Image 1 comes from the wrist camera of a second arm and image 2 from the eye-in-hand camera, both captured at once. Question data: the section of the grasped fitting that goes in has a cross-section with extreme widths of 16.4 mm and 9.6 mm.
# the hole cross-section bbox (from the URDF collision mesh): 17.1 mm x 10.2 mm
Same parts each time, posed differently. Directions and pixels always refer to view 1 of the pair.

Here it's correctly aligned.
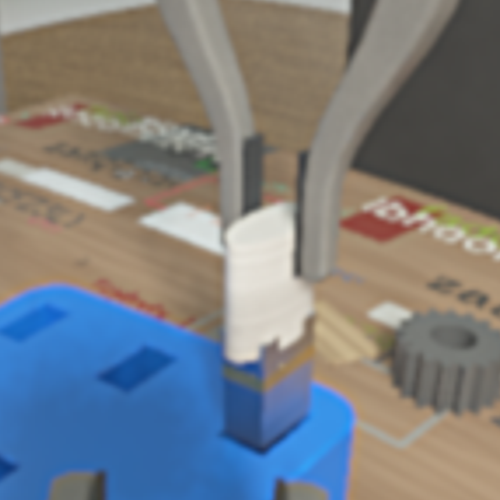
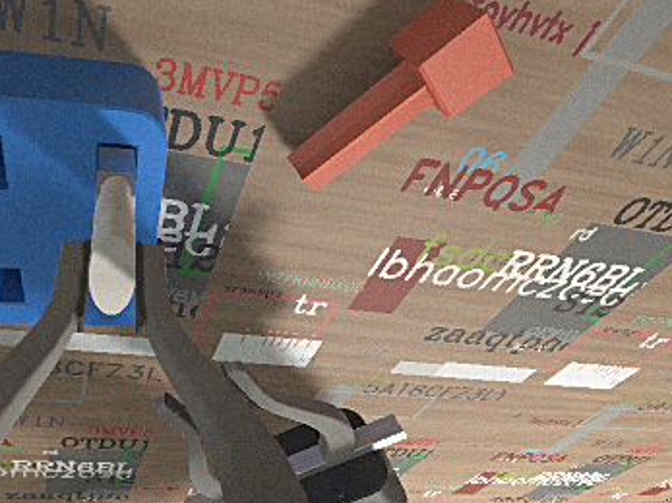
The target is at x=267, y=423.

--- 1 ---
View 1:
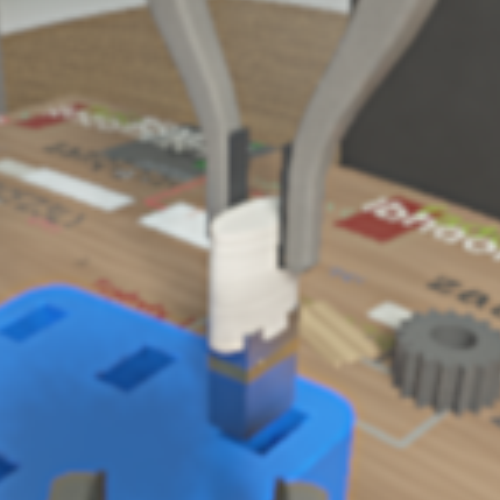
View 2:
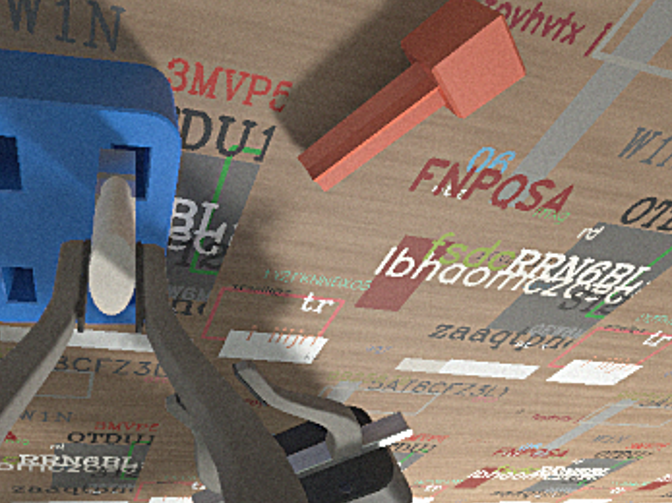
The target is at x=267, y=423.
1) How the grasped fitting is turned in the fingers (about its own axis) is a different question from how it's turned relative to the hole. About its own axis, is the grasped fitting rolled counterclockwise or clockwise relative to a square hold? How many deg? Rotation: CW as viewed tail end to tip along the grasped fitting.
0.0 deg
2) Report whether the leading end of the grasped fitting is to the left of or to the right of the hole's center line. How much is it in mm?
left, 3.2 mm
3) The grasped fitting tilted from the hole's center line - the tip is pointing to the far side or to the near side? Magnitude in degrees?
near side, 1.4 deg
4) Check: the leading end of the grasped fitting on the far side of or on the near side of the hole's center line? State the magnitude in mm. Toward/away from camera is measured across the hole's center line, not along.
far side, 2.0 mm
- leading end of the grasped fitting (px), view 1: x=251, y=416
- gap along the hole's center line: 0.4 mm

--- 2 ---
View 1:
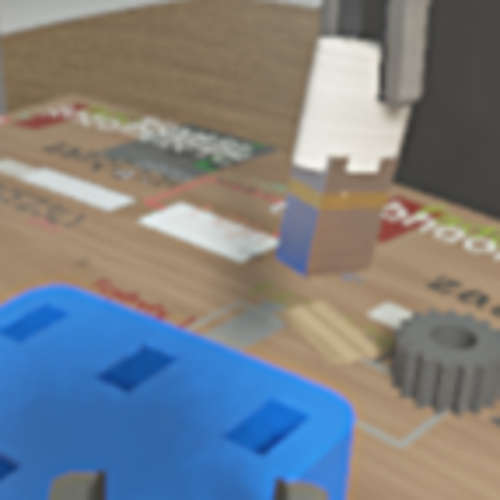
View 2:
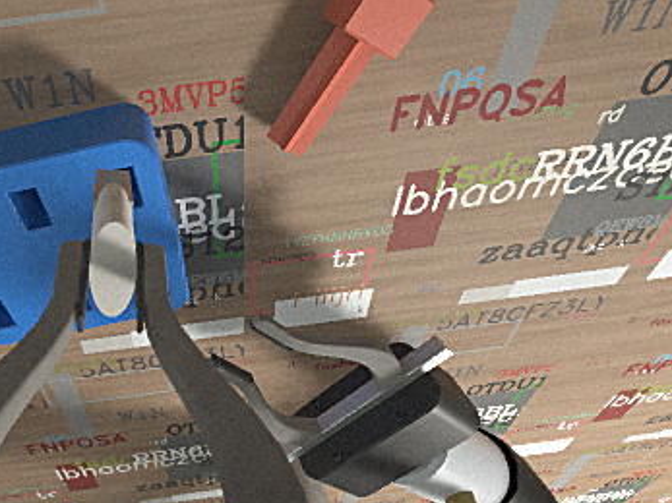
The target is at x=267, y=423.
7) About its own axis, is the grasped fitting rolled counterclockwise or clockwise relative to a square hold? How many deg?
counterclockwise, 0.2 deg
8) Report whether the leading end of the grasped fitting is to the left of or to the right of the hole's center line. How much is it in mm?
right, 9.3 mm
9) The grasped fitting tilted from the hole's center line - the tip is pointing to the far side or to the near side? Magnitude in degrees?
near side, 5.0 deg
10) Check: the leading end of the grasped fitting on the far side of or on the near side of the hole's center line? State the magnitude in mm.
far side, 12.9 mm
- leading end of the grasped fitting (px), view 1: x=322, y=264
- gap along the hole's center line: 29.8 mm

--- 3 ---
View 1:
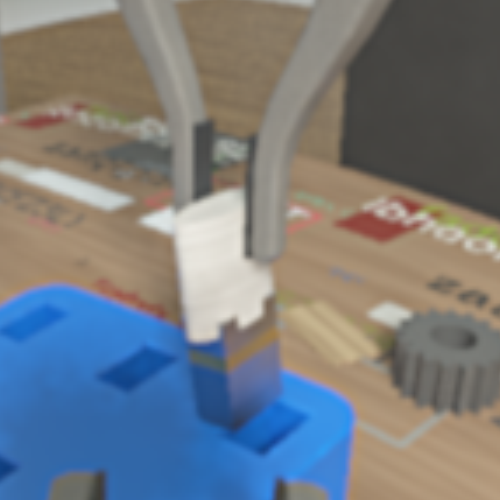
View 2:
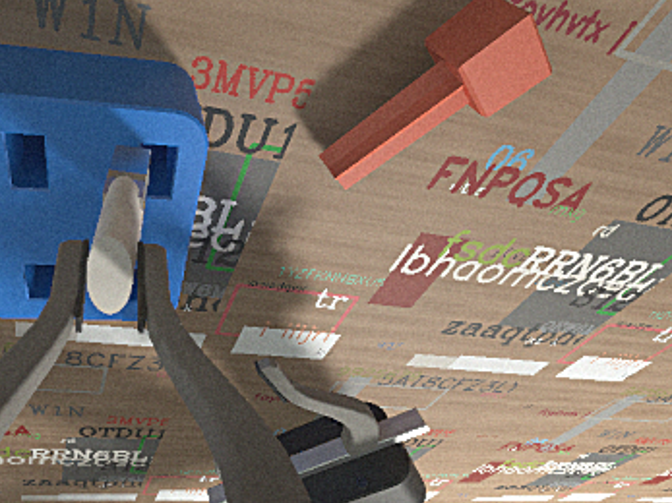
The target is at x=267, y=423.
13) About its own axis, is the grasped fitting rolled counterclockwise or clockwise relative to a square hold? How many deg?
0.0 deg
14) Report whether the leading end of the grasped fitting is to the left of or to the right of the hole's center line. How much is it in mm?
left, 5.4 mm
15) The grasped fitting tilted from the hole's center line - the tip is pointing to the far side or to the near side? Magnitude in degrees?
near side, 4.0 deg
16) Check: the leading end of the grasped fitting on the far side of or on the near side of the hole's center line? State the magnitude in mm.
far side, 4.3 mm
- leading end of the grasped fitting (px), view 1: x=241, y=408
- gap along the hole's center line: 0.7 mm

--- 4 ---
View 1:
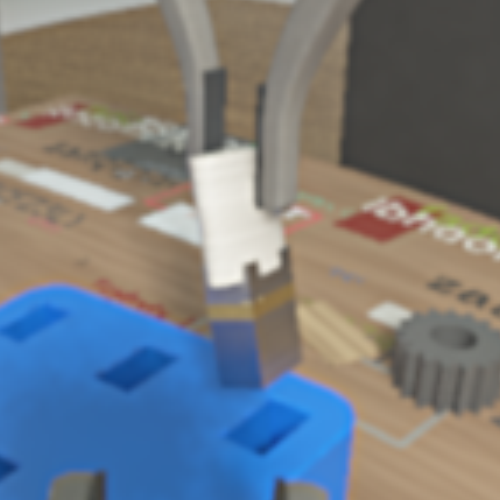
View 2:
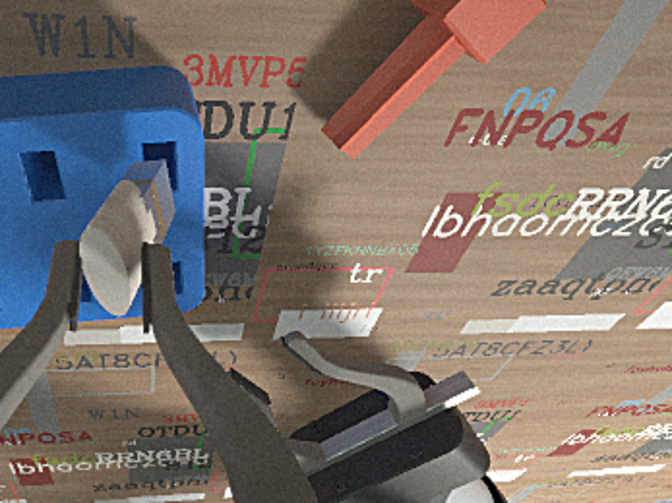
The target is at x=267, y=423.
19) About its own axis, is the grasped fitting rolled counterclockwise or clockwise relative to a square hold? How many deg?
counterclockwise, 17.0 deg
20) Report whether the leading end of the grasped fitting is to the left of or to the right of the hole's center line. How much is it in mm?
left, 1.1 mm
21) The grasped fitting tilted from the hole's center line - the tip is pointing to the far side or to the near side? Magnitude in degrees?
near side, 15.2 deg
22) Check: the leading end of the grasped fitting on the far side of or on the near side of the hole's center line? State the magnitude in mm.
far side, 1.5 mm
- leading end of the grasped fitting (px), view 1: x=263, y=374
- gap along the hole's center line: 10.8 mm
